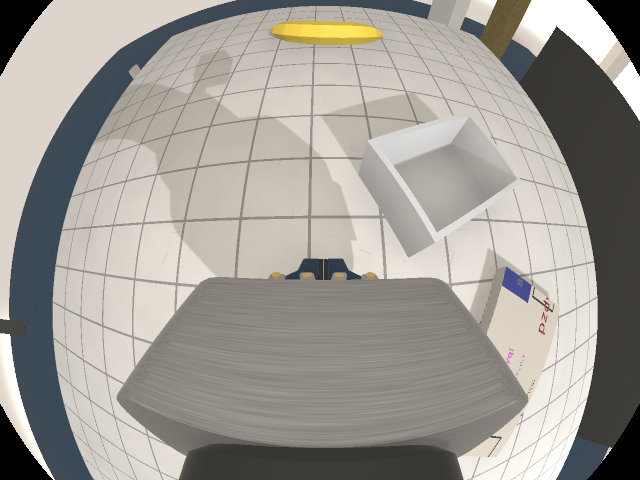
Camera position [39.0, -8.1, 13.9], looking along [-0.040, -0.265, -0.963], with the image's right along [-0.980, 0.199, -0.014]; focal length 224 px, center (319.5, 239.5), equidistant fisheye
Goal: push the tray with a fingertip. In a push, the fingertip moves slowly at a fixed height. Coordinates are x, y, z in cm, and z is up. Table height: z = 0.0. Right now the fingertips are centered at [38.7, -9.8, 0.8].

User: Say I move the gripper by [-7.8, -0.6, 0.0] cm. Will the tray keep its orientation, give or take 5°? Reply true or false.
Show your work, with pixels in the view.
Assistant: The push goes from [323, 270] to [435, 235].
In the view, it goes mostly right.
The center of mass is at [443, 178]. Projected to the push's height, it's at [439, 183].
The push's line passes below the center of mass.
Pushing right, below the center of mass, turns it counterclockwise.
Answer: false

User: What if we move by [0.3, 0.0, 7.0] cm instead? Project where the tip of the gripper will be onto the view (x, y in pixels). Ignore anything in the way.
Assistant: [314, 238]
